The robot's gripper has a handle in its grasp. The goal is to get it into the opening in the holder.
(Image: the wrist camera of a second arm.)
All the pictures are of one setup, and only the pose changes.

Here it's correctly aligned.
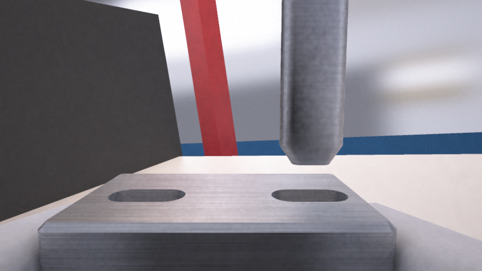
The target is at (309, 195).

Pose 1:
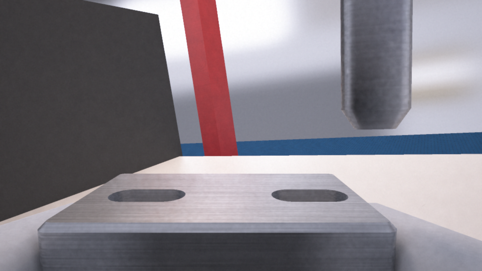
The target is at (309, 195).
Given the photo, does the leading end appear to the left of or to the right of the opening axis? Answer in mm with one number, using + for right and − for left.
12.4
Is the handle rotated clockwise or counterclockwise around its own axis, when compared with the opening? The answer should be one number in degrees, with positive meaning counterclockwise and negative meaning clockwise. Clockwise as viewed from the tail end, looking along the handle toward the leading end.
-11
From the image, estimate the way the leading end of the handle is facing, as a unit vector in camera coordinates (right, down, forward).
[0.04, 1.00, 0.09]

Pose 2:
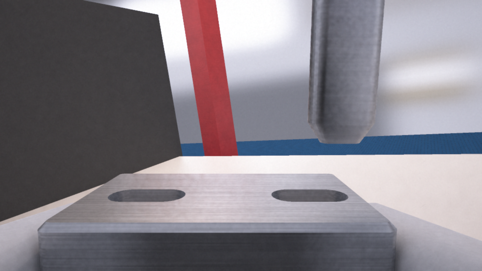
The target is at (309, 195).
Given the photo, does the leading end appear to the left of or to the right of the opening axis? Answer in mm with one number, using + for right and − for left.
5.7
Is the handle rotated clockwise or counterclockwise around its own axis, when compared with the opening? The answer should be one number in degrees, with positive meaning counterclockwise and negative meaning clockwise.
0
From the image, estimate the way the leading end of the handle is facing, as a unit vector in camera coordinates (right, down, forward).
[0.00, 0.98, 0.18]

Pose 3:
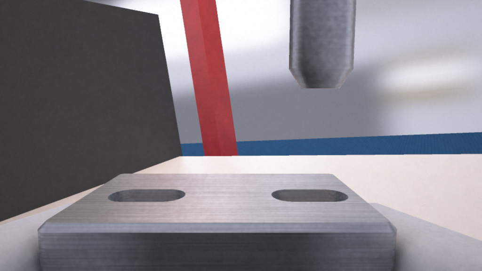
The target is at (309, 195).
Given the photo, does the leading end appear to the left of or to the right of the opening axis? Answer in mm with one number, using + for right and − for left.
1.6
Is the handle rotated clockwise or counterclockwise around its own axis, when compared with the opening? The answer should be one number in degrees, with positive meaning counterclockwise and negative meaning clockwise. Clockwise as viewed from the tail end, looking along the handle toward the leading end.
-2
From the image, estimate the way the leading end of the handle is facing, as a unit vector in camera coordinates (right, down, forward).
[0.00, 0.99, 0.12]

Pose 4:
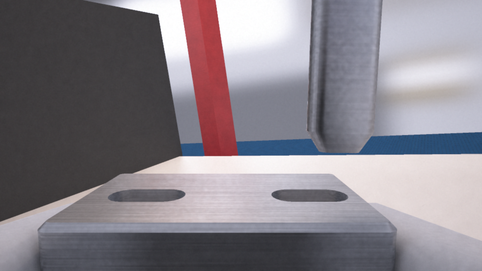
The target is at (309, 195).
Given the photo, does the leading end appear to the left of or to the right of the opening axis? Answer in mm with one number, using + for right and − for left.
5.5
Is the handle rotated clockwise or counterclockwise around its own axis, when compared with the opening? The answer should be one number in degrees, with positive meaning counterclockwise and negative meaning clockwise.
3
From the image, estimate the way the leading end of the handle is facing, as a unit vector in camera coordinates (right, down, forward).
[-0.02, 0.99, 0.10]

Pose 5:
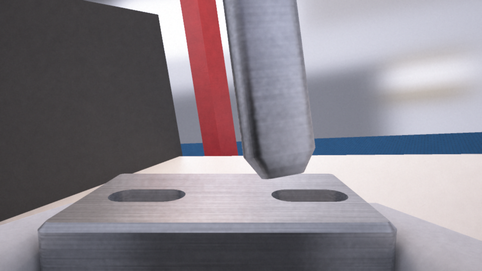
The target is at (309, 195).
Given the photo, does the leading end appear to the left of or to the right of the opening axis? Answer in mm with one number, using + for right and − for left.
-5.1
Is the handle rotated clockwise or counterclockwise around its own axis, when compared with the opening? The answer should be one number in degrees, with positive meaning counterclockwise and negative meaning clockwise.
15
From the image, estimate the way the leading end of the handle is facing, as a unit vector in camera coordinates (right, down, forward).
[0.13, 0.99, 0.03]

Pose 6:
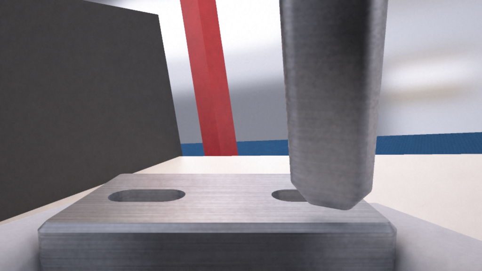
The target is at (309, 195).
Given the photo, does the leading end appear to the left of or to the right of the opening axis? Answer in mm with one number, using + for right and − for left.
3.8
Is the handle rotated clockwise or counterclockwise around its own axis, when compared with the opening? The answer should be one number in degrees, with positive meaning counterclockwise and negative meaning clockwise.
-25
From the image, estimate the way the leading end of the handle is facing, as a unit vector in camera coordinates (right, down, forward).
[0.13, 0.88, 0.45]
